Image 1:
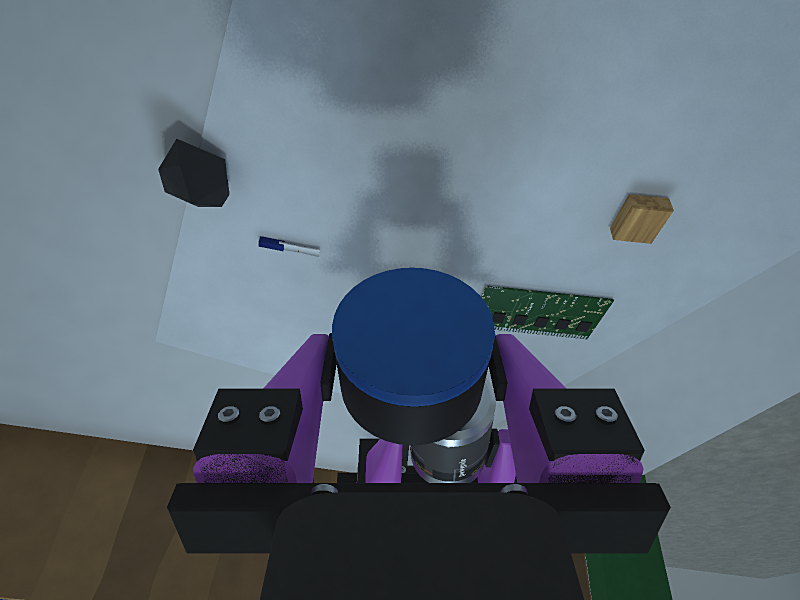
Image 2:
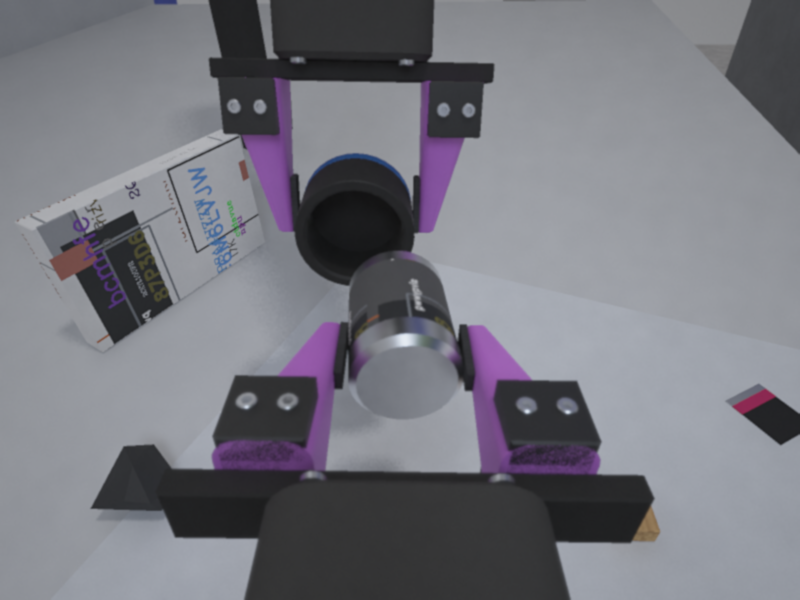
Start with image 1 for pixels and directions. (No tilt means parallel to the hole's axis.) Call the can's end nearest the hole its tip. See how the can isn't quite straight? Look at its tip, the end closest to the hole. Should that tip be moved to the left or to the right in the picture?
Right
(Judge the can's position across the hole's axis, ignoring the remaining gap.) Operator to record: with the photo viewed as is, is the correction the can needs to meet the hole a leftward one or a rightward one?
Leftward
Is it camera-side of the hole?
No.
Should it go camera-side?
Yes.
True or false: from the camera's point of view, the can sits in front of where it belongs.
False
